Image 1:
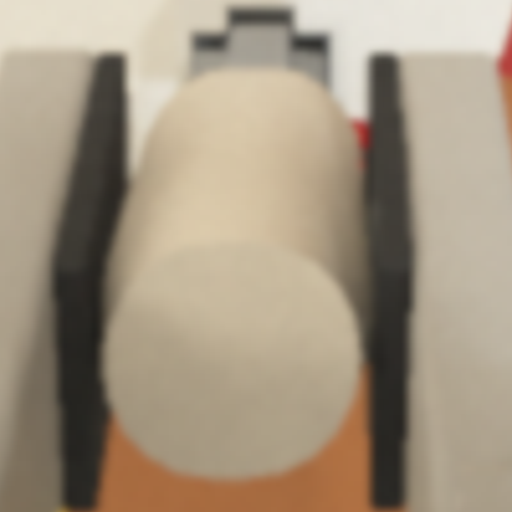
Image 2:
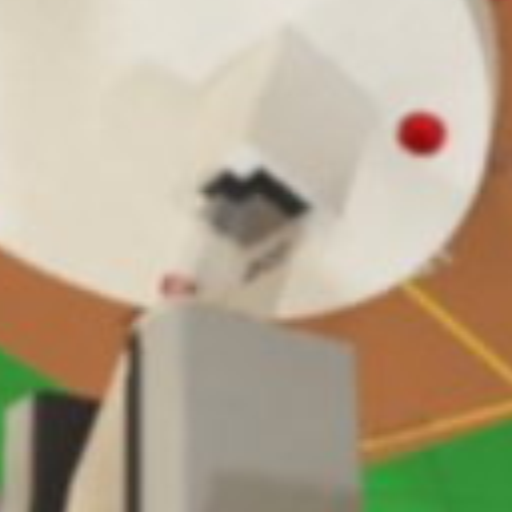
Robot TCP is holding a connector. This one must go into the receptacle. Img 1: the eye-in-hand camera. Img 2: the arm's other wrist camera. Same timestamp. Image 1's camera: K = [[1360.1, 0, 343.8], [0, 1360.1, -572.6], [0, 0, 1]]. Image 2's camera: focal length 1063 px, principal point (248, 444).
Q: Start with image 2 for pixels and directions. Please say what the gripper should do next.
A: It's lined up and straight, so slide it straight in.
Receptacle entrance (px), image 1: (260, 75)
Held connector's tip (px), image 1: (259, 90)
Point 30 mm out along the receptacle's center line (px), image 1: (242, 240)
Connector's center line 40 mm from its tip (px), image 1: (233, 349)
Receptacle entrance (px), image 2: (253, 210)
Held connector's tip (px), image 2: (248, 230)
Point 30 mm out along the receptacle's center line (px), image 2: (173, 440)
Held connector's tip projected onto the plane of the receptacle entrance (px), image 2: (254, 211)
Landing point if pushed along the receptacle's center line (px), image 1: (260, 78)
